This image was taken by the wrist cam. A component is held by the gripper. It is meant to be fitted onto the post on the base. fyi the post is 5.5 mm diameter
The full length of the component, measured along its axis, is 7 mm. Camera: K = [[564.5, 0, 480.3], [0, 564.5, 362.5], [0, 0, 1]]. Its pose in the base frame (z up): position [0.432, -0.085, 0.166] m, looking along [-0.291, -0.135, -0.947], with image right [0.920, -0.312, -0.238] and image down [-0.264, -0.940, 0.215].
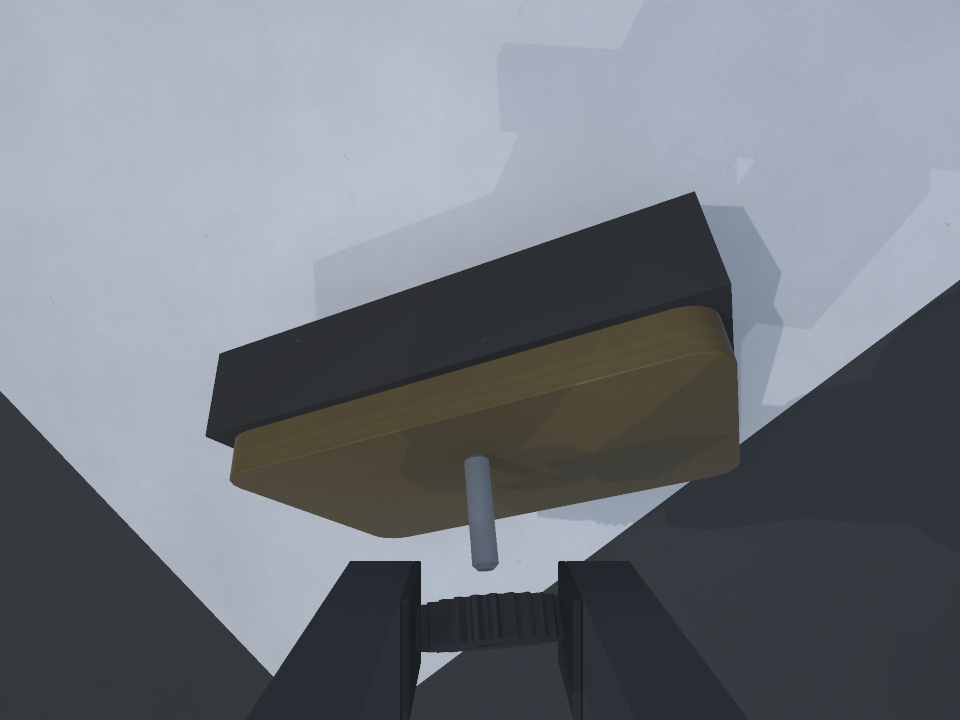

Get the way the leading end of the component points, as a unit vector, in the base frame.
[0.01, 0.76, -0.64]
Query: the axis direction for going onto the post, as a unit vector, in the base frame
[0.00, 0.77, -0.64]
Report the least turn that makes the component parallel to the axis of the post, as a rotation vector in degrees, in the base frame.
[0, 1, 1]
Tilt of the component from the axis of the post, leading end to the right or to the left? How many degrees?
0.9° right
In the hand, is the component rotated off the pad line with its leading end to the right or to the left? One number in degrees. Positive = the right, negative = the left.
-4.2
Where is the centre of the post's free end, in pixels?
(486, 569)
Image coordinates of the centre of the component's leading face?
(488, 604)
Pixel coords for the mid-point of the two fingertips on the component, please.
(489, 611)
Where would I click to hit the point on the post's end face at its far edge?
(486, 571)
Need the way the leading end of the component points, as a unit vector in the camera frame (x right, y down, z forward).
[-0.07, -0.86, 0.50]
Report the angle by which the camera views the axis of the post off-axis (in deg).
79.9
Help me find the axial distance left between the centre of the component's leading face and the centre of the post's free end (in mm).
7.0
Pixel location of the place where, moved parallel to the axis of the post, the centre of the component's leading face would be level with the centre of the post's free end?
(485, 566)
